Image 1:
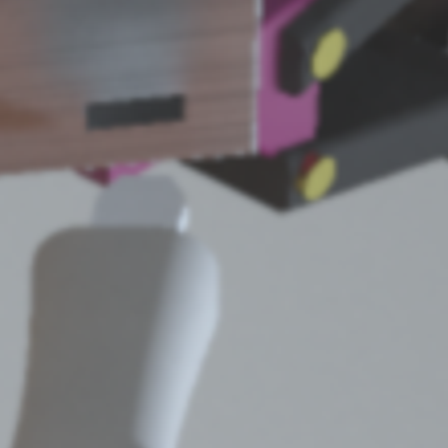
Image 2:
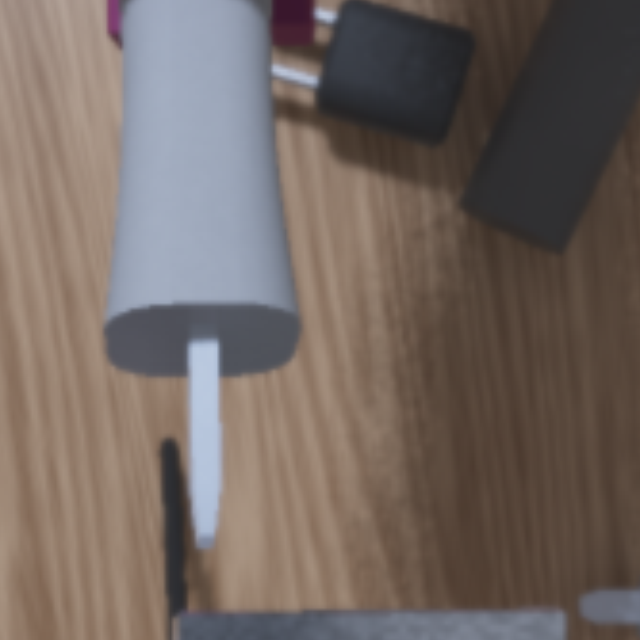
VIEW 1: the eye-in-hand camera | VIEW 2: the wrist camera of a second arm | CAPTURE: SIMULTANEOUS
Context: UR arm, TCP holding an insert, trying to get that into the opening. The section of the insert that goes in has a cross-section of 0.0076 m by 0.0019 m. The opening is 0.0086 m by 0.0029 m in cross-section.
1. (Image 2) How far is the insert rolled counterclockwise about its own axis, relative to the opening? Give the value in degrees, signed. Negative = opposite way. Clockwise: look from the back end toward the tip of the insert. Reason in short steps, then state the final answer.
Across its tip, its midline runs from (198, 542) to (213, 542)
Matched to the opening, that would run from (198, 542) to (213, 542)
So it's rolled about 0°
So: 0
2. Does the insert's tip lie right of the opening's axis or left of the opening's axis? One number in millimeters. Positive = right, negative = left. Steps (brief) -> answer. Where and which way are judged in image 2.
Tip at (206, 542), opening at (254, 612)
Gap along the axis ≈ 4.9 mm
Pushed straight in, it lands at (206, 612)
Its miss has a component of 47.6 px left
Scale that way ≈ 14.11 px/mm
Offset = 47.6 / 14.11 = 3.4 mm
So: -3.4
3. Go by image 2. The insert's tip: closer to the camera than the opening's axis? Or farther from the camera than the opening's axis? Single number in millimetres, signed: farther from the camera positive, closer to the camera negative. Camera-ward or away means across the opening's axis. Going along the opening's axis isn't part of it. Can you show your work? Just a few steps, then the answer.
Image 2: tip at (206, 542), opening at (254, 612)
Image 1: tip at (146, 179), opening at (134, 112)
Let g be the gap along the axis, d the offset away from image 2's camera, and s the offset to the right in image 2
s ≈ -3.4 mm
In image 2 it looks 4.9 mm out along the axis: 1.0 g - 0.01 d = 4.9
In image 1 it looks 0.8 mm across the axis (right is positive): -1.0 d + 0.05 s = 0.8
Solving: g = 4.9 mm, d = -1.0 mm
So: -1.0
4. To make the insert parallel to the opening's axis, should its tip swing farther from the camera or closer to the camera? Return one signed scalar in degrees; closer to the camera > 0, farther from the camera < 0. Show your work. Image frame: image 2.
Tip at (206, 542)
30 mm back along its center line: (197, 122)
If it were straight, that would be at (202, 93)
The difference has a component of 22.9 px farther from the camera
At about 5.0 px/mm, that's 22.9 / 5.0 = 4.6 mm
Its back end leans asin(4.6 / 30) = 9° that way, so its tip points closer to the camera
So: -9
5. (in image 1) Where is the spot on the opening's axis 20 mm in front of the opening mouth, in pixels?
(140, 264)
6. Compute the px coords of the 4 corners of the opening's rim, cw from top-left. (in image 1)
(83, 103), (184, 93), (185, 122), (85, 131)
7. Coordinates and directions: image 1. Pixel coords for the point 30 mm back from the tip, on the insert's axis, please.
(96, 432)
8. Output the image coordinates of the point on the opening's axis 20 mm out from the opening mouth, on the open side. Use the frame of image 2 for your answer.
(253, 323)
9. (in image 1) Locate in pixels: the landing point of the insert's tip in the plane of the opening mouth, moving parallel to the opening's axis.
(144, 144)
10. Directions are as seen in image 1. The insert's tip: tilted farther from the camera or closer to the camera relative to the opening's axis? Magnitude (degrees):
0 degrees
